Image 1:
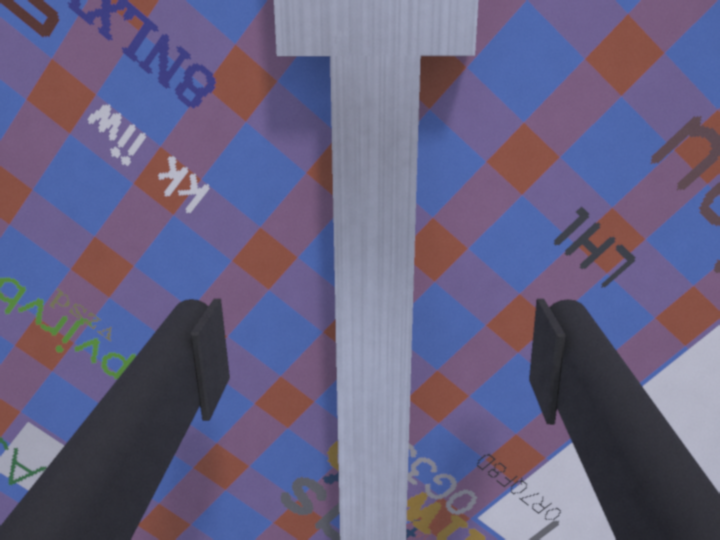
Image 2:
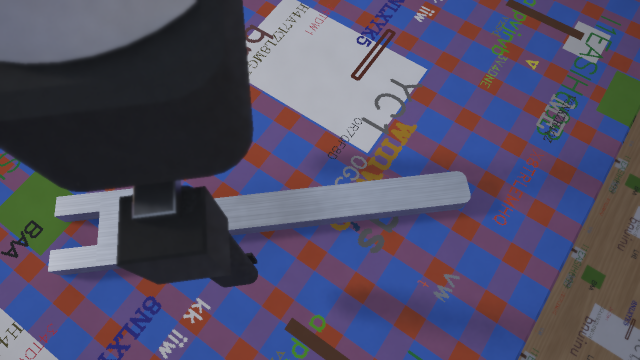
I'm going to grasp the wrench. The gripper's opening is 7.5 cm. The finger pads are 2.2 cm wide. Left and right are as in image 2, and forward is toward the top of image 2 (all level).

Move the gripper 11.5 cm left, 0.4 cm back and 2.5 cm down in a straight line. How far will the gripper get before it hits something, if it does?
All the way
